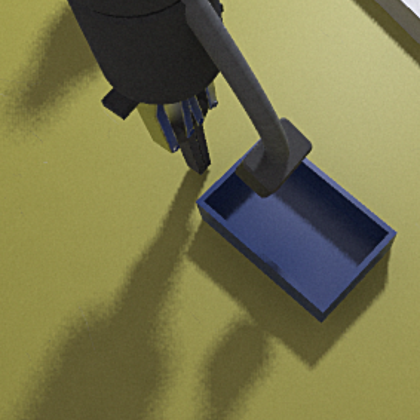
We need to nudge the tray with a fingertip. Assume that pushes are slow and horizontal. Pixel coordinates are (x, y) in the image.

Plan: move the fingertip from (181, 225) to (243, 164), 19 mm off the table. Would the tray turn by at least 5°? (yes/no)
yes
